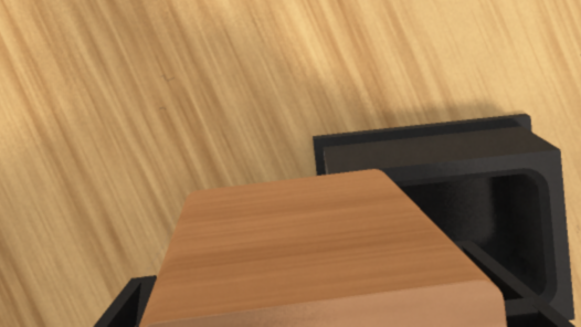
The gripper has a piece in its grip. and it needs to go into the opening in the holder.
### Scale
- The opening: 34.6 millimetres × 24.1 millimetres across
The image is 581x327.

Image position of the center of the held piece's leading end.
(293, 248)
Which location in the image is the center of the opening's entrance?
(452, 247)
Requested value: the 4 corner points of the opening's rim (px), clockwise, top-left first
(353, 193), (539, 174), (550, 300), (366, 319)
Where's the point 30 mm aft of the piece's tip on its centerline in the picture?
(310, 326)
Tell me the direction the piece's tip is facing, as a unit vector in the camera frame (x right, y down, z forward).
[-0.06, 0.01, 1.00]
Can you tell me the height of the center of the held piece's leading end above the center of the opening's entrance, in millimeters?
17.9 mm
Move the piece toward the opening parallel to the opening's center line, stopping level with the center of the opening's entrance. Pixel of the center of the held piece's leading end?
(292, 212)
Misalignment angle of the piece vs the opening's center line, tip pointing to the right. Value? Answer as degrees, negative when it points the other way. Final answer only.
-4.6
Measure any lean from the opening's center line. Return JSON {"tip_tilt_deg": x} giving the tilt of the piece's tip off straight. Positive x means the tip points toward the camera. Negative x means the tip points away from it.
{"tip_tilt_deg": -2.7}
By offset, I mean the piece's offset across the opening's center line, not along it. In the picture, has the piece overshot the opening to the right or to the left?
It has overshot to the left.
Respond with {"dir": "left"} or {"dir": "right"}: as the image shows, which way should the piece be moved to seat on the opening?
{"dir": "right"}
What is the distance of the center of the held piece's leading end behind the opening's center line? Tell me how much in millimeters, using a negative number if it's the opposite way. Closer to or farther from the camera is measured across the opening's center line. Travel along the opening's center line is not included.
-15.8
